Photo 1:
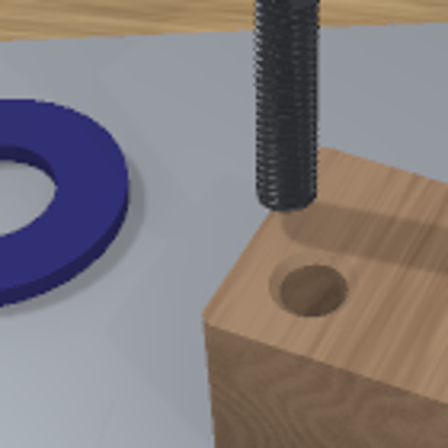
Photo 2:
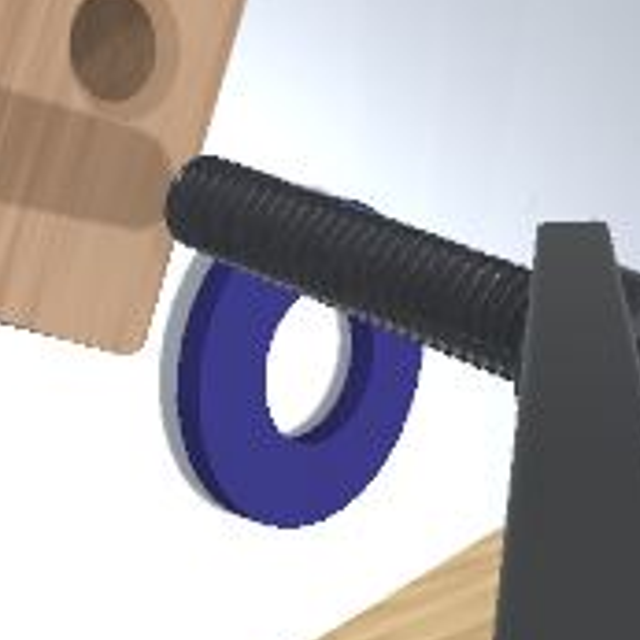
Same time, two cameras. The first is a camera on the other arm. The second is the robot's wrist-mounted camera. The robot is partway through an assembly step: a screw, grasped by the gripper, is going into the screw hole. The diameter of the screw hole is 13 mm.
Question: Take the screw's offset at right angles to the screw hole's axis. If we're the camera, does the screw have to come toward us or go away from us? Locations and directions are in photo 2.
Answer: toward us

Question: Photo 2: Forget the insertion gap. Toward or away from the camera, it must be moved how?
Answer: Toward the camera

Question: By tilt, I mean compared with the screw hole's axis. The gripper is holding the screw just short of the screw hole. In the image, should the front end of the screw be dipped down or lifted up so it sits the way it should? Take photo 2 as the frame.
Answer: down

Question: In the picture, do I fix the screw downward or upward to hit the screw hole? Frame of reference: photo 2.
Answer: Fix it upward in the picture.

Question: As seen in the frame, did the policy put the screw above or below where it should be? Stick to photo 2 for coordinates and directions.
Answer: Below

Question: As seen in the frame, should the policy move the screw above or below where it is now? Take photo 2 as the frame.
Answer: Above
